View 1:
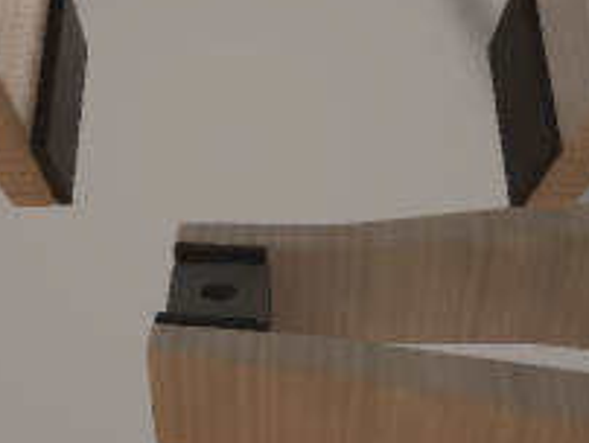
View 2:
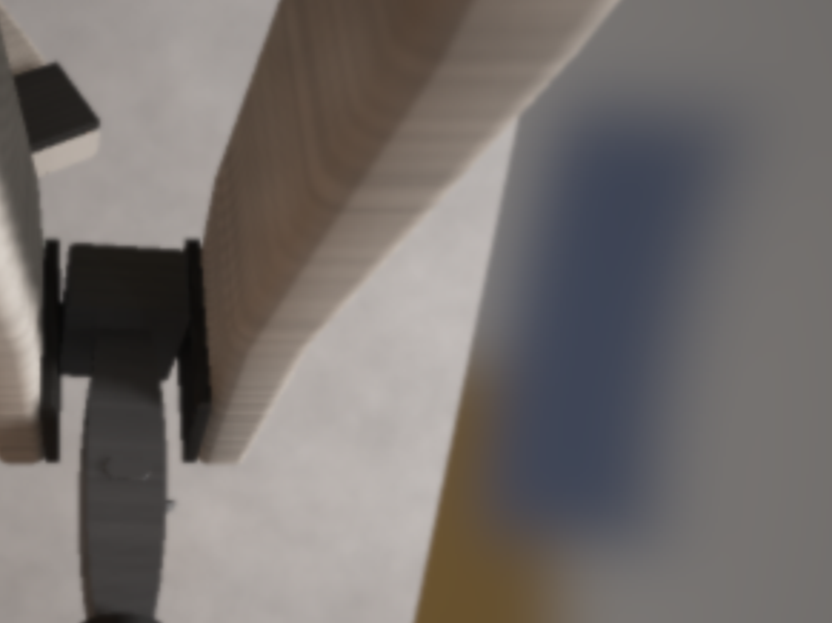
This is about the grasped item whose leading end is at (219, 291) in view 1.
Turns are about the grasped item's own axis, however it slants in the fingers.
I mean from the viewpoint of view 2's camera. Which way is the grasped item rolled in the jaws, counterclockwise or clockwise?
clockwise
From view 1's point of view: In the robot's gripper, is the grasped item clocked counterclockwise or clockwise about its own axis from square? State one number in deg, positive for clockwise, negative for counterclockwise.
-4.9
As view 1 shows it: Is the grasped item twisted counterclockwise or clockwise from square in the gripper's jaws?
counterclockwise
